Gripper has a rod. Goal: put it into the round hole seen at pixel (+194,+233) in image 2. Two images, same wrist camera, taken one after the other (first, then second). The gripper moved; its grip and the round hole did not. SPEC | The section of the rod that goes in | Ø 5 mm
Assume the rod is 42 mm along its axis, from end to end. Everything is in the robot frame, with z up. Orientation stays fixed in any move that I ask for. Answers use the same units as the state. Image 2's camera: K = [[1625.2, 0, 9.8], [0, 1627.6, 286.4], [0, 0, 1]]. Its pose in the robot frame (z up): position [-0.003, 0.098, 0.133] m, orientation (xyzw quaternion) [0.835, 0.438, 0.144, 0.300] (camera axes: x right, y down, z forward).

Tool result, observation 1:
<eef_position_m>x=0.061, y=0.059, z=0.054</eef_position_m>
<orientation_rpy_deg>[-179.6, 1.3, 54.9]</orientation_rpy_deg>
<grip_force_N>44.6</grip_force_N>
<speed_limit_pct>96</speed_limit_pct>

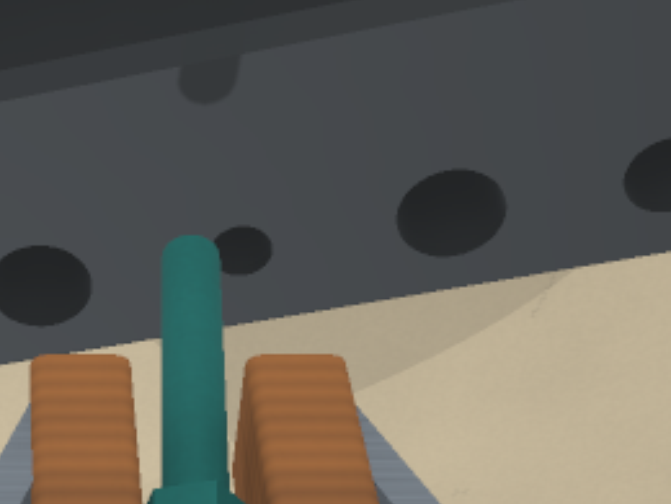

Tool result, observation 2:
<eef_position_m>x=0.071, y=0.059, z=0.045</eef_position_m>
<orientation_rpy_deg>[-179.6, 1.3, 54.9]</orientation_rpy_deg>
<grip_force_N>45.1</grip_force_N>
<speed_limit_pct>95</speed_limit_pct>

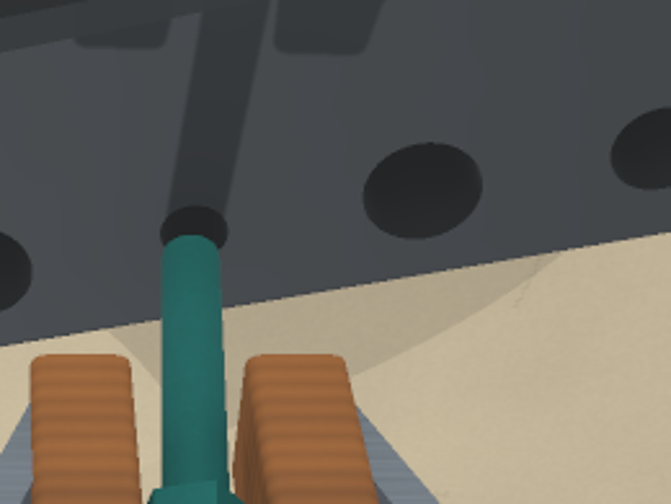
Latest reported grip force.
45.1 N

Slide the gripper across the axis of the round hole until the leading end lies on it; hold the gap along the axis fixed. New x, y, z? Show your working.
Now at x=0.071, y=0.059, z=0.045
Move by x=-0.001, y=0.001, z=0.000
x: 0.071 - 0.001 = 0.070
y: 0.059 + 0.001 = 0.060
z: 0.045 + 0.000 = 0.045
Final answer: x=0.070, y=0.060, z=0.045

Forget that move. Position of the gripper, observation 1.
x=0.061, y=0.059, z=0.054

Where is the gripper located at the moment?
x=0.071, y=0.059, z=0.045
